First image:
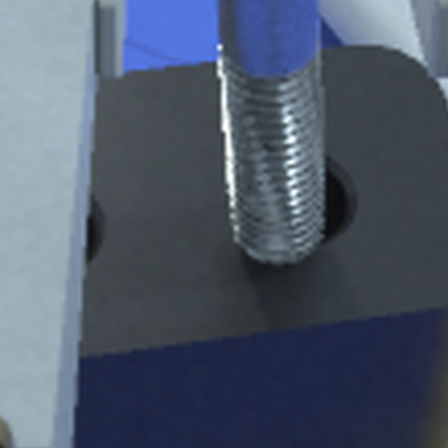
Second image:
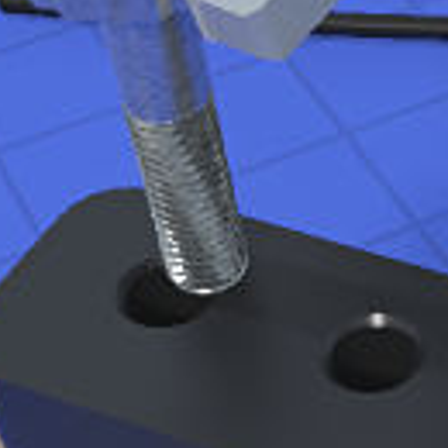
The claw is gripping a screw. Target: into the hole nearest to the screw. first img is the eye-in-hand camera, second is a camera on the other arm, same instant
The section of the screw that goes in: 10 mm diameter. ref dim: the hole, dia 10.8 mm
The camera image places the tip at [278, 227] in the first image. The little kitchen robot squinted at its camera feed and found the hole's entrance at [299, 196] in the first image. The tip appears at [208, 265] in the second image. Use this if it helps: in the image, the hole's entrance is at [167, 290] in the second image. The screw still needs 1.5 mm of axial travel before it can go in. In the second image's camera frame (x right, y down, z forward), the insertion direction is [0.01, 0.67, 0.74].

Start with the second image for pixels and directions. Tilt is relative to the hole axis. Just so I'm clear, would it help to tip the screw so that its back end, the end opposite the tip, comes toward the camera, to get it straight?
No

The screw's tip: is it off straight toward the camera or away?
Away, by 5°.

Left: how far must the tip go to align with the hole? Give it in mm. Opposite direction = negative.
5

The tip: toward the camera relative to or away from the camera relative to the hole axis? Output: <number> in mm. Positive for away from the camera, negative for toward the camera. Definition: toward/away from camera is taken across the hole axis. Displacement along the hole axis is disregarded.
1

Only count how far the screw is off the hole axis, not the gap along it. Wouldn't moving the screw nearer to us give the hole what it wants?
Yes

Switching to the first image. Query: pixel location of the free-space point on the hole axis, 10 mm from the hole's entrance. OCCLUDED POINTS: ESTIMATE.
[304, 140]

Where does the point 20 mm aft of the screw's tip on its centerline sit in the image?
[272, 100]

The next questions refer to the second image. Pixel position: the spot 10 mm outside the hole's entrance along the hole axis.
[151, 229]

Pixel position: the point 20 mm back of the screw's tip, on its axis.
[180, 149]

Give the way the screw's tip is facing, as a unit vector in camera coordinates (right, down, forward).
[-0.02, 0.60, 0.80]

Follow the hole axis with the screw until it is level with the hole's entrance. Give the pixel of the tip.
[210, 274]

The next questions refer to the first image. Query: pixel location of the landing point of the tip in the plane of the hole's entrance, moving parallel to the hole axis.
[277, 235]

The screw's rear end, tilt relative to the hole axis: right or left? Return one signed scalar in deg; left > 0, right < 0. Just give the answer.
5

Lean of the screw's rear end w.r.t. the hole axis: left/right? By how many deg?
5 deg left

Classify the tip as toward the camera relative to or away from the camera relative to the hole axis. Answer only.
Toward

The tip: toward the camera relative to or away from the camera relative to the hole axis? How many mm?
5 mm toward
